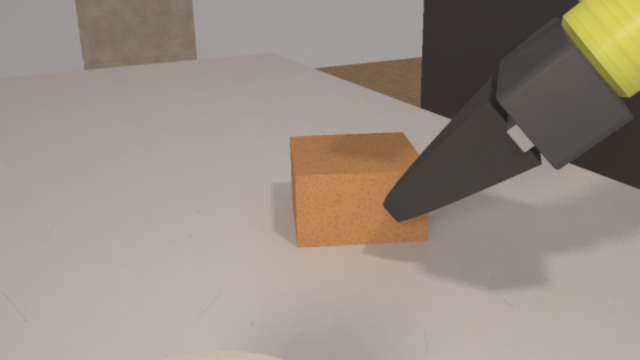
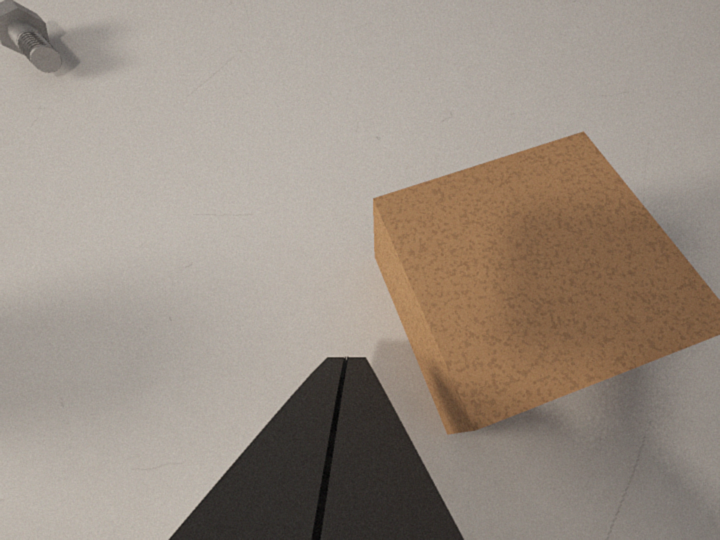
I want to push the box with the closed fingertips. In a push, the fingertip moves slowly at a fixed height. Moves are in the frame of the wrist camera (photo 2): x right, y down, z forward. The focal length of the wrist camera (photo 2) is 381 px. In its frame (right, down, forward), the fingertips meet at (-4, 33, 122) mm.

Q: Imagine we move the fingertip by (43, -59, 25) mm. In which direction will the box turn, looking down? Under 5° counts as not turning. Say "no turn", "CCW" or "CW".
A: CW
